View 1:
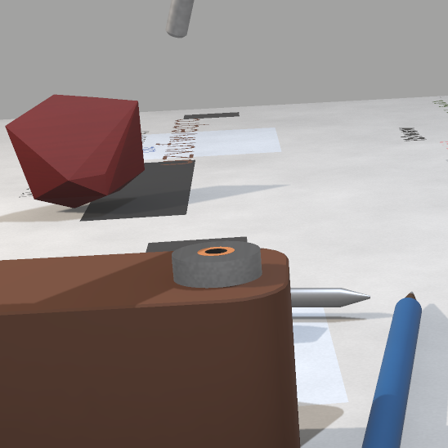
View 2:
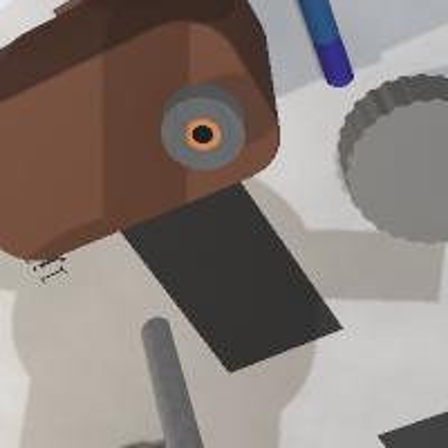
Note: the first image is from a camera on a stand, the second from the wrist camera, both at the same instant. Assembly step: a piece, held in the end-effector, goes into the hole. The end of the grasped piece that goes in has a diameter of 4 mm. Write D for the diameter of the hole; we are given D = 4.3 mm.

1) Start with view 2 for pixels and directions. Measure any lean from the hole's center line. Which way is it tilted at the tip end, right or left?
left
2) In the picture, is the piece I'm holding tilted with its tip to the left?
Yes
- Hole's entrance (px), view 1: [216, 251]
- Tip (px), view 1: [175, 35]
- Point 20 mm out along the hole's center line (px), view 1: [207, 148]
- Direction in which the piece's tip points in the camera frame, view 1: [-0.27, 0.86, 0.43]
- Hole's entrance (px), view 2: [202, 134]
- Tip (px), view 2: [154, 325]
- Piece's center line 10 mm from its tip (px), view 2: [173, 403]
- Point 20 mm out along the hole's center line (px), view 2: [198, 210]
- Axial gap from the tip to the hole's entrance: 41 mm
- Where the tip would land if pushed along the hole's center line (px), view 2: [177, 133]
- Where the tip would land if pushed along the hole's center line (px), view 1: [193, 249]
